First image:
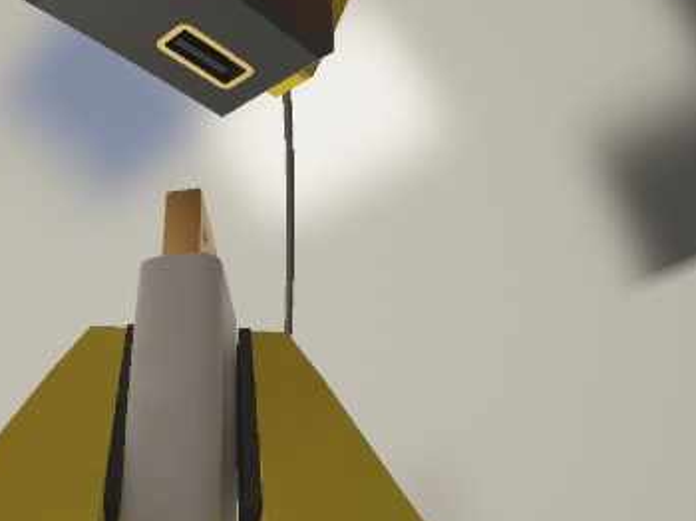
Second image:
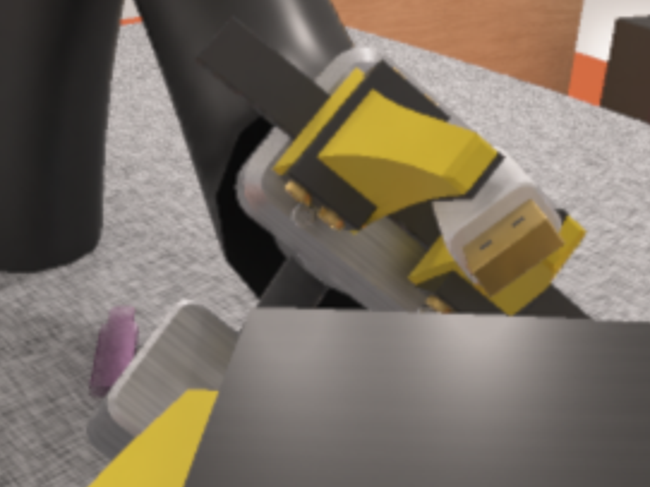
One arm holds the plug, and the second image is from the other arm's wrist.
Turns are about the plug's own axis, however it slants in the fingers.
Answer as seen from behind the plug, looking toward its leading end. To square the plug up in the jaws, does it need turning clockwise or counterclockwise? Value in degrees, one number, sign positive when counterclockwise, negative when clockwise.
-12
